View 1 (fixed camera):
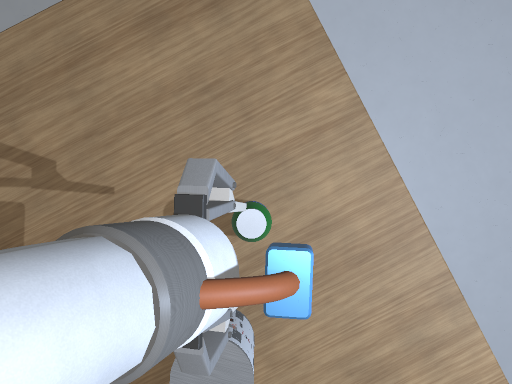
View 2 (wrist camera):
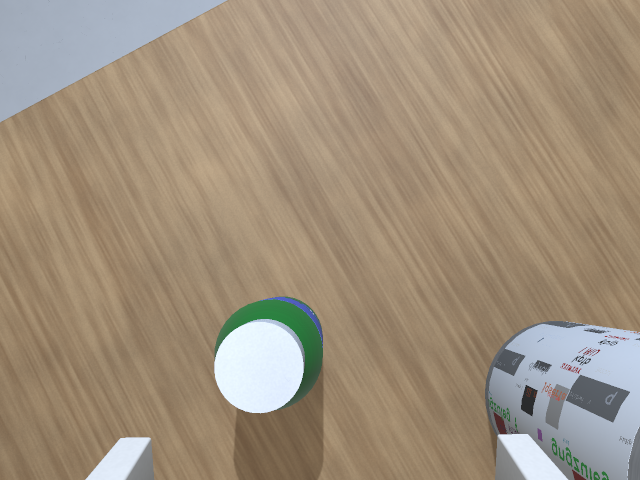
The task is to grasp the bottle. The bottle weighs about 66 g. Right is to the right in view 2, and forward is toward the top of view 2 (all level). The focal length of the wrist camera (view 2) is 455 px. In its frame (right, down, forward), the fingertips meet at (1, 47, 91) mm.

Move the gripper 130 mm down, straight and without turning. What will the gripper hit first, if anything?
The bottle

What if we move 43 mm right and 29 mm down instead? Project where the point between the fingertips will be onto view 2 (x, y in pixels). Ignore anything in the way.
(487, 429)

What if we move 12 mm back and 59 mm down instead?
(322, 438)

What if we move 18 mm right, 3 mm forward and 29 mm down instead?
(390, 417)

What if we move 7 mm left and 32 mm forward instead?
(288, 310)

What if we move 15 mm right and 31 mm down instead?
(379, 426)

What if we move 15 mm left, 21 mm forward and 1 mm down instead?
(251, 365)

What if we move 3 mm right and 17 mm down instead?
(336, 445)
